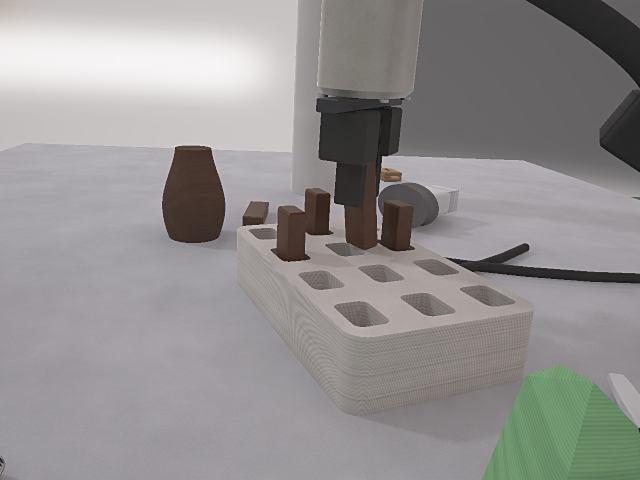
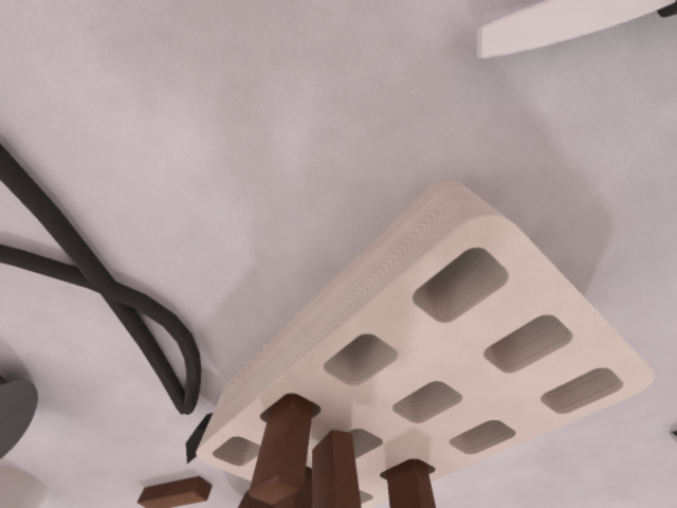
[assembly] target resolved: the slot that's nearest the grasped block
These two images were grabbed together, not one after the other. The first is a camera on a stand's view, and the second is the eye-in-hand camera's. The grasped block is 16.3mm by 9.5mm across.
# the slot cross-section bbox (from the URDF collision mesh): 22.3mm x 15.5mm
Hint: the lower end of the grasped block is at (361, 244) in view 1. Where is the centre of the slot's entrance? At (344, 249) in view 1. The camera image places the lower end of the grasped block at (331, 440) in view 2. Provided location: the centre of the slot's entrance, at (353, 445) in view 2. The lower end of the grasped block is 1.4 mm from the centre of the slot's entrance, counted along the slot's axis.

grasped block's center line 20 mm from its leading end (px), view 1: (360, 209)
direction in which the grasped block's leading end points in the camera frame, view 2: [-0.10, -0.54, 0.84]
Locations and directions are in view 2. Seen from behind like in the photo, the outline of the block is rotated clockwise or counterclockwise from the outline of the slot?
counterclockwise
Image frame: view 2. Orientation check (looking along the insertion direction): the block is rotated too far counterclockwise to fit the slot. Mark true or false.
True
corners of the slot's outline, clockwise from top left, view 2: (320, 448), (357, 426), (387, 441), (349, 462)
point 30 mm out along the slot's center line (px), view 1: (348, 193)
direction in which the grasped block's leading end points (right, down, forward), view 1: [0.07, 0.93, 0.37]
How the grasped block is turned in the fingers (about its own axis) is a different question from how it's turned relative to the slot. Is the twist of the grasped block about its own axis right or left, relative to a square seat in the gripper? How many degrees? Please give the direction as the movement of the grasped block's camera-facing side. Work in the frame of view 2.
right, 29°
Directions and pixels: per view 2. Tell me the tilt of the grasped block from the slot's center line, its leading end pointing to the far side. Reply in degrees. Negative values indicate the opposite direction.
-4
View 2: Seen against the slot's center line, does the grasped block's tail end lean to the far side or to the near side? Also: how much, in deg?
far side, 4°
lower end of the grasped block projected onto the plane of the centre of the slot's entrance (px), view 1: (361, 247)
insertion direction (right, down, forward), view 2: [0.04, -0.49, 0.87]
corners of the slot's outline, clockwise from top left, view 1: (322, 244), (348, 241), (367, 254), (341, 256)
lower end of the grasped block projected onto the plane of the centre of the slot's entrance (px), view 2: (331, 436)
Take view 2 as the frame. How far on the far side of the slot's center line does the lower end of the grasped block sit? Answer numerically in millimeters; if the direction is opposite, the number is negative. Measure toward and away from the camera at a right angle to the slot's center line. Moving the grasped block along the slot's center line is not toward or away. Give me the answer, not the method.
-6.0
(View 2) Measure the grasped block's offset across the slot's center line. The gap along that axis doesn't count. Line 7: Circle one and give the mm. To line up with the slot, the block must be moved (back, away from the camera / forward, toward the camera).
Back, away from the camera, 6.0 mm
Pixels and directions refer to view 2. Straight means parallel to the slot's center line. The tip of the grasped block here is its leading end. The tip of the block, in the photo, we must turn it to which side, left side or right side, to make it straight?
right
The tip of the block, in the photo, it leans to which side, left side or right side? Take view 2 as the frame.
left
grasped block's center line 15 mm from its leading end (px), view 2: (334, 489)
